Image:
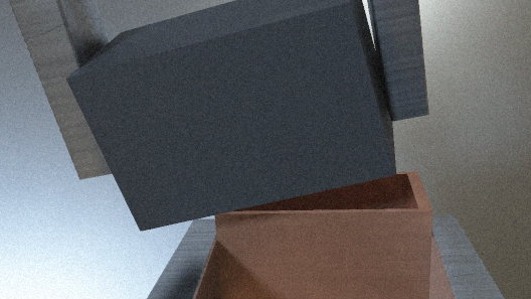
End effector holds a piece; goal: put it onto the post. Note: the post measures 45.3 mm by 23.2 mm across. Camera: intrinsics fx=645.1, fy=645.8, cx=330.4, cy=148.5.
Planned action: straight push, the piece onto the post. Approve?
No. Swing the piece's rear end 16° right and 6° farther from the camera, pivoting on its leading end. Twist it 5° counterclockwise, as seen from its rear end. Move the piece 10.4 mm right and 12.4 mm farther from the camera. Then slide it straight on.
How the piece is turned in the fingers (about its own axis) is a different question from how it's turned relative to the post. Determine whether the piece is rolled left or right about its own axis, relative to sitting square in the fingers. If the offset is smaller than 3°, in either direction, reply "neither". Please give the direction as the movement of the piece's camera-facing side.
left
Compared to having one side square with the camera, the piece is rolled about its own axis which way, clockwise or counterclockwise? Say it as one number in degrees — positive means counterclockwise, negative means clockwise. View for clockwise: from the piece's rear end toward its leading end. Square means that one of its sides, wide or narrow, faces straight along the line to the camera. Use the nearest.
-17
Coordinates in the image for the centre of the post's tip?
[323, 191]
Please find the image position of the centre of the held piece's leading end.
[274, 169]
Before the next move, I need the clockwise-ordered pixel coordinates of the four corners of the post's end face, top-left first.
[230, 174], [417, 171], [432, 211], [214, 214]
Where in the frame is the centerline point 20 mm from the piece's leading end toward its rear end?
[241, 78]
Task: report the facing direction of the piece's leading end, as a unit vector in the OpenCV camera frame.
[0.27, 0.87, 0.42]
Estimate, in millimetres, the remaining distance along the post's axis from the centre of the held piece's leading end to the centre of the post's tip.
10.2 mm
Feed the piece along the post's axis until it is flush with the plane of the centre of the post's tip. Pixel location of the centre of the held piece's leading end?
[276, 215]
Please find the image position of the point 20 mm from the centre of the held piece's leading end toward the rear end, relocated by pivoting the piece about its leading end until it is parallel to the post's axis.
[269, 71]
